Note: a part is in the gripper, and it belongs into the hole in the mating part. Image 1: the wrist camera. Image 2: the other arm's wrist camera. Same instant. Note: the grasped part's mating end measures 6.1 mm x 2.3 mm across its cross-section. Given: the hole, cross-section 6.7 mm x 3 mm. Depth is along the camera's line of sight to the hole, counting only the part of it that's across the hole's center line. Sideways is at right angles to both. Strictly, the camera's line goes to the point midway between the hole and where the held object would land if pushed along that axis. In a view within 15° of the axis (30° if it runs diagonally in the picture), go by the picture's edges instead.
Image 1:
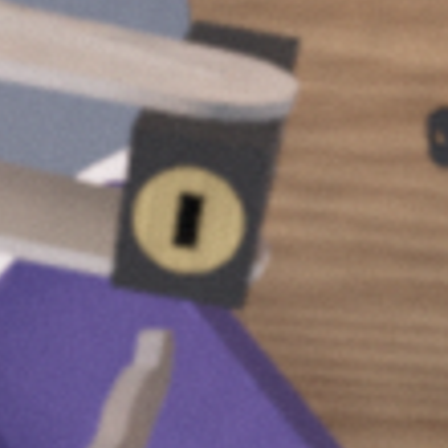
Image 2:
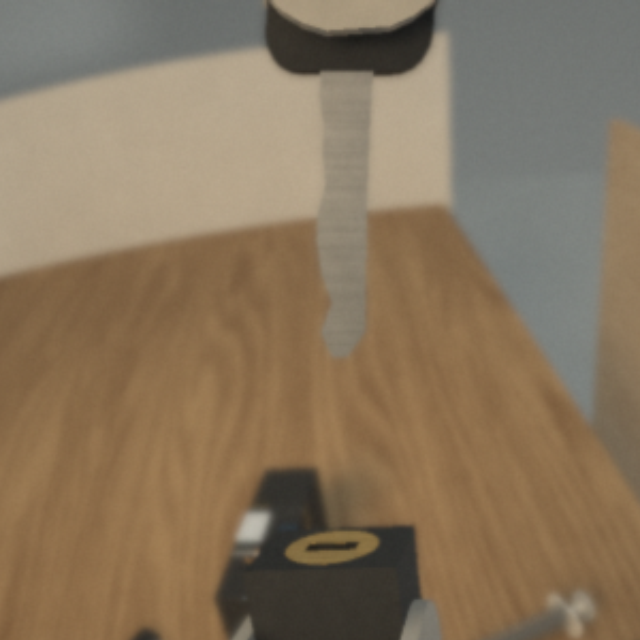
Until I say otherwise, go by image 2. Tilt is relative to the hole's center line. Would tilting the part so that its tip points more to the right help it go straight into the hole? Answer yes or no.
yes

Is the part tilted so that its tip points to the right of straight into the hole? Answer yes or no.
no

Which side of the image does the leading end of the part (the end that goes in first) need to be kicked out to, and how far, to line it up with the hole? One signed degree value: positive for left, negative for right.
-4°

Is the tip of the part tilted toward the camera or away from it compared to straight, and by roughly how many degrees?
Away from the camera, 4°

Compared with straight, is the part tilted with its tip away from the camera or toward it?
It's tilted with its tip away from the camera.

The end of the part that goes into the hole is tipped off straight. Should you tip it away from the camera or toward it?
toward

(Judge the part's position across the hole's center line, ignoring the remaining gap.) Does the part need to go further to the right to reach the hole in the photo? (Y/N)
N

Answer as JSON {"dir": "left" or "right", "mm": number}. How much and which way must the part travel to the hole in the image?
{"dir": "left", "mm": 3.4}

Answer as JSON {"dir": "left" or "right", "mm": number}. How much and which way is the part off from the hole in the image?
{"dir": "right", "mm": 3.4}
